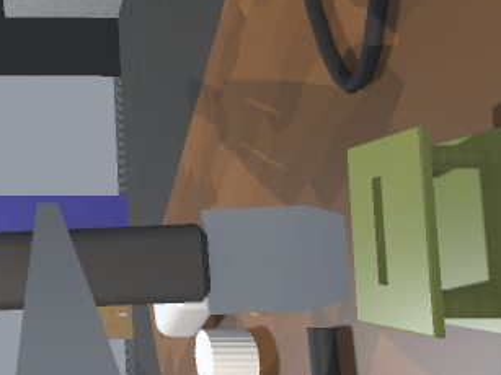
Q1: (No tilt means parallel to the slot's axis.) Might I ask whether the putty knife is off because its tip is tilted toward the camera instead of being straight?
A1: Yes
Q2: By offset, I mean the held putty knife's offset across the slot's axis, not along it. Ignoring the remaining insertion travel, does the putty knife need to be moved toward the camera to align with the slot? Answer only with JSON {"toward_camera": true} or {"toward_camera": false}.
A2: {"toward_camera": false}
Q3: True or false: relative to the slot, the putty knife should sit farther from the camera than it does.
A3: True
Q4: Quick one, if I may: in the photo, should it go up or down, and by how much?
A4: Up, 5.6 mm
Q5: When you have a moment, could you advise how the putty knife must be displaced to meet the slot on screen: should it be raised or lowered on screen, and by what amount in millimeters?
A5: Raised, 5.6 mm
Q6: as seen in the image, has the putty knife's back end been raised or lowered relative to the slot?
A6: it's been lowered.
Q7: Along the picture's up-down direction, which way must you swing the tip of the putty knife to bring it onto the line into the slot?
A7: Downward
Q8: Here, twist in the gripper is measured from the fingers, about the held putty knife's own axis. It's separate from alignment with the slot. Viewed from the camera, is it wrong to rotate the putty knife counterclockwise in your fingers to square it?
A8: Yes
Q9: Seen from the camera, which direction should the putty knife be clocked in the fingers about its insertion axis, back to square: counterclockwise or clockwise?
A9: clockwise
